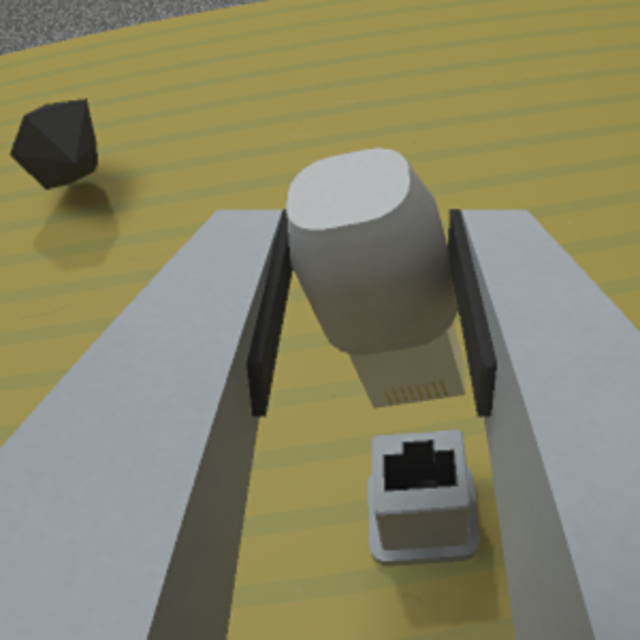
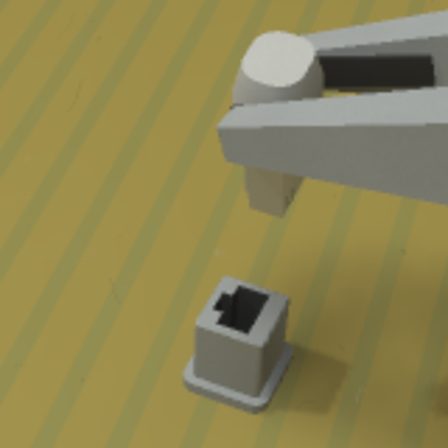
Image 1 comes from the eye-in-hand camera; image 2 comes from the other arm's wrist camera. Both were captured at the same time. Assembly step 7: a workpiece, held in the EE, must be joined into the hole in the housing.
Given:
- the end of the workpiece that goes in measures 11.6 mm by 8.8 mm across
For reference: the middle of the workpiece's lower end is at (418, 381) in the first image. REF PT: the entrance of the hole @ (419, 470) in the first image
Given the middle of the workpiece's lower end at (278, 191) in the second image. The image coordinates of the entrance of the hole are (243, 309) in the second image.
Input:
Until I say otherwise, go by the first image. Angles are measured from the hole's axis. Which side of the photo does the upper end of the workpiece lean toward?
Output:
The left.
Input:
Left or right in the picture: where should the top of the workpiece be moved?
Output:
Right
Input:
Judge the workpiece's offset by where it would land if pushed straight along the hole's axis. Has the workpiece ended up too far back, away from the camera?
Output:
No
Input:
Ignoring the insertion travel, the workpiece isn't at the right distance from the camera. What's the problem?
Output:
It's too close to the camera.
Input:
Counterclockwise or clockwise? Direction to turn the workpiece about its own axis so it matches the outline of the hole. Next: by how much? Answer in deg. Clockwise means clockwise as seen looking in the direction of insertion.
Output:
2° counterclockwise
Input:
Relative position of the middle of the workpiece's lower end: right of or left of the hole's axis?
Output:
right
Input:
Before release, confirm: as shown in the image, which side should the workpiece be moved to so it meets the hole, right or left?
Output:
Left
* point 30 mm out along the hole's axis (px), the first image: (412, 365)
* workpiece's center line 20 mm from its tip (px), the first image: (380, 277)
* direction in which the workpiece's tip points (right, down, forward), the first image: [0.26, 0.70, 0.67]
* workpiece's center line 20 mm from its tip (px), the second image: (278, 114)
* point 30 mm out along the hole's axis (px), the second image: (252, 197)
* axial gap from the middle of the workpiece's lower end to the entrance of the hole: 32.7 mm
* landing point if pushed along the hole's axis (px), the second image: (265, 314)
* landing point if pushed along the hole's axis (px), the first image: (425, 494)
